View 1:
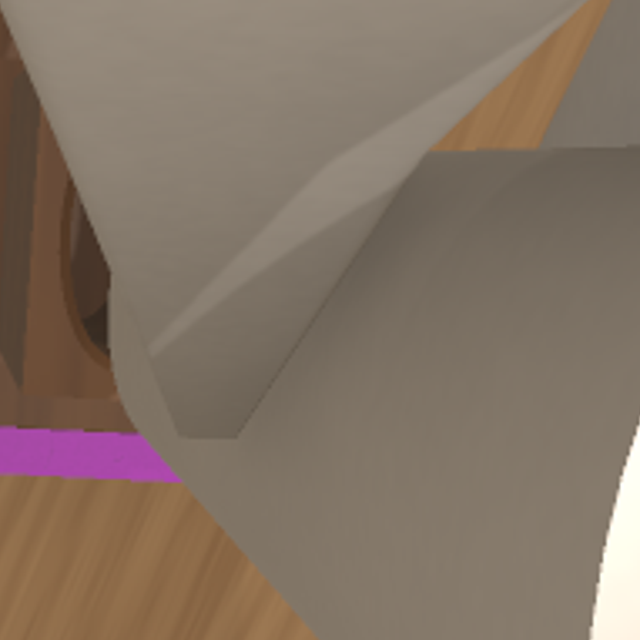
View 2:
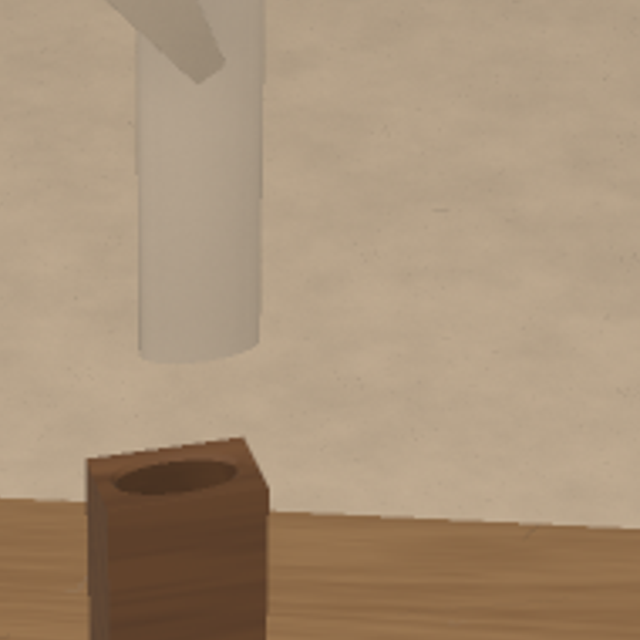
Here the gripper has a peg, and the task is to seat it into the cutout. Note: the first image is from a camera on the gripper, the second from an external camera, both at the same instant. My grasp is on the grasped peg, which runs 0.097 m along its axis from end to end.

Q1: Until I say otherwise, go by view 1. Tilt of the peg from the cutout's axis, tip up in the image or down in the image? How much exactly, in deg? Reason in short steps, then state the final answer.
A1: Tip at [174, 304]
50 mm back along its center line: [329, 385]
If it were straight, that would be at [329, 385]
The difference has a component of 0.0 px down in the image
At about 22.43 px/mm, that's 0.0 / 22.43 = 0.0 mm
Its rear end leans asin(0.0 / 50) = 0° that way
So: 0°
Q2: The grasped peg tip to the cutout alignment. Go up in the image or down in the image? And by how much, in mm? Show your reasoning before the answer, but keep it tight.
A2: Tip at [174, 304], cutout at [132, 233]
Gap along the axis ≈ 23.5 mm
Pushed straight in, it lands at [135, 283]
Its miss has a component of 50.1 px down in the image
Scale that way ≈ 12.39 px/mm
Offset = 50.1 / 12.39 = 4.0 mm
So: Up, 4.0 mm
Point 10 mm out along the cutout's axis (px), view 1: [147, 238]
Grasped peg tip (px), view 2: [199, 347]
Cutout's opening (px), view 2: [176, 473]
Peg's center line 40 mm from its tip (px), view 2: [200, 126]
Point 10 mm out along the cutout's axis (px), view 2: [176, 422]
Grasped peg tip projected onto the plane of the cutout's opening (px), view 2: [199, 468]
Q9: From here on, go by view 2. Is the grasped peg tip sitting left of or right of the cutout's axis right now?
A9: Right
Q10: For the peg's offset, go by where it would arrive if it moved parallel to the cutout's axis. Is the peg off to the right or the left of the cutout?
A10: It's off to the right.
